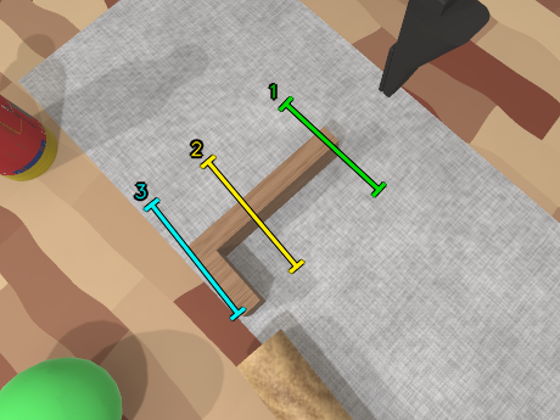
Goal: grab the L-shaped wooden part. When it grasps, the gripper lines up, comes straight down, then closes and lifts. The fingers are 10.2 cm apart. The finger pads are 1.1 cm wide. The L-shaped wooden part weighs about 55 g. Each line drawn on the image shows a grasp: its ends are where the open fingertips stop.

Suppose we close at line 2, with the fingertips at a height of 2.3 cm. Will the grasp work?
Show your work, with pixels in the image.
Open fingertips: (208, 161) and (296, 266)
Way in: clear.
The fingers overlap it by 1.0 cm from their tips.
Width at the pads: 1.5 cm
Once gripped, the pads press on it head-on.
Weight: about 55 g
Center of mass: (258, 220), 0.8 cm horizontally from the middle of where it's gripped
The pads can hold that.
Answer: Yes
